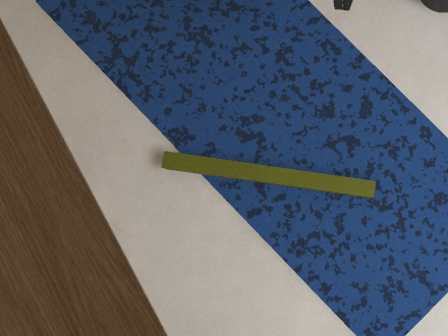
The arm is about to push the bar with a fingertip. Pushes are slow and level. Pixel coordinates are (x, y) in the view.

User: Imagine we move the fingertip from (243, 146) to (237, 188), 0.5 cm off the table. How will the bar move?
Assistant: It slides, and turns counterclockwise by about 20° (seen from above).
